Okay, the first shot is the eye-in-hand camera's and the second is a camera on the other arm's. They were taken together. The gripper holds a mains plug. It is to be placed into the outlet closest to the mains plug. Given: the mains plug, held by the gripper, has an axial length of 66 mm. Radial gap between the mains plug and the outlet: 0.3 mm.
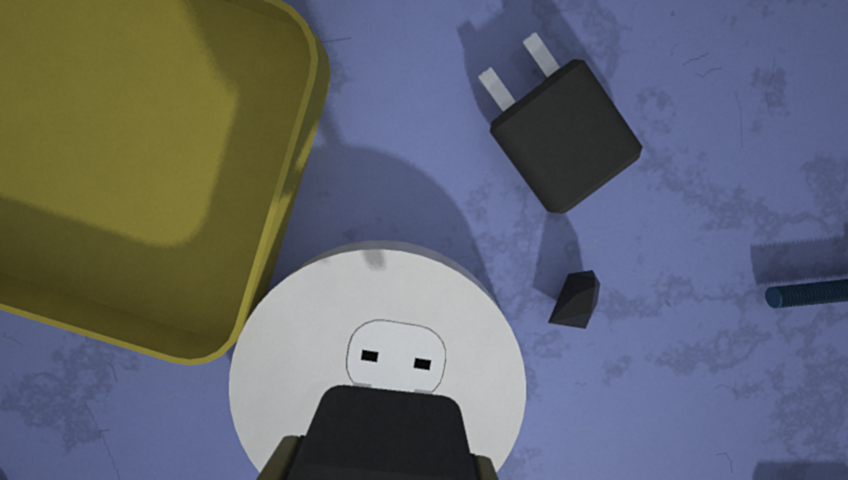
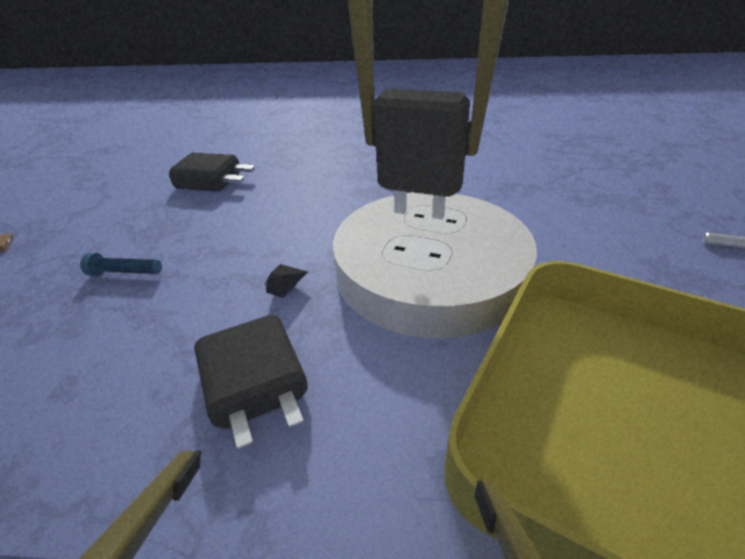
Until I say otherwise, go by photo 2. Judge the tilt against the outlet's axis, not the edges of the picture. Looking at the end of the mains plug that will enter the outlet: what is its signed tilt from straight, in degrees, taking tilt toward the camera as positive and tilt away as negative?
-2°

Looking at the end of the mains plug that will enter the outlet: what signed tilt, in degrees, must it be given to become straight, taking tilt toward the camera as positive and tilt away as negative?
2°

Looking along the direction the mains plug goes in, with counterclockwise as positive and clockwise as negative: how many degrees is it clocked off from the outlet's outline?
2°

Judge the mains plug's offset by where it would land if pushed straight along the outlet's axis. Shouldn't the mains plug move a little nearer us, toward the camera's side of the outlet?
Yes
